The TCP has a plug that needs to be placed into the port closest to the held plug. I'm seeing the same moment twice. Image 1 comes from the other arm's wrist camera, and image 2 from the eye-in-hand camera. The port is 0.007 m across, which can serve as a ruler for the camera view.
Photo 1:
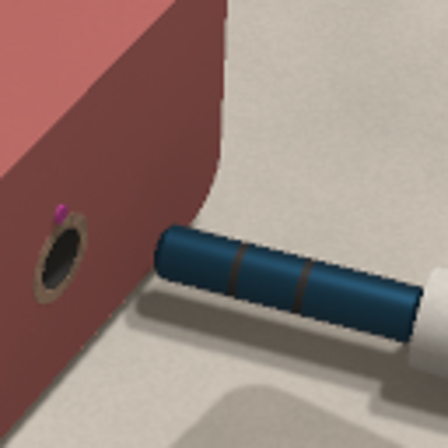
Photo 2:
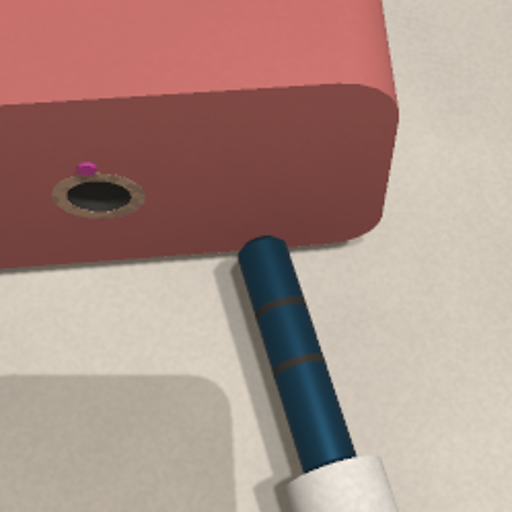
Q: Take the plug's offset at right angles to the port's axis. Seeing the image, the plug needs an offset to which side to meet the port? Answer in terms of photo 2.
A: The left

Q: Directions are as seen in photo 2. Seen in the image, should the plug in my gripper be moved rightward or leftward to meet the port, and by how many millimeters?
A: Leftward, 18.4 mm

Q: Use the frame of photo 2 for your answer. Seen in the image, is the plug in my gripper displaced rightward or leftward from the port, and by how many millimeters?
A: Rightward, 18.4 mm

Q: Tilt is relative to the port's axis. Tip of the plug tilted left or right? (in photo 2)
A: Left

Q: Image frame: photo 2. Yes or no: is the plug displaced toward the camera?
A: No

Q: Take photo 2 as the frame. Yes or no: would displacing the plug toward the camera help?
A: Yes

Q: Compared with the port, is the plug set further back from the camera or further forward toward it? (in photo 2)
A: Further back
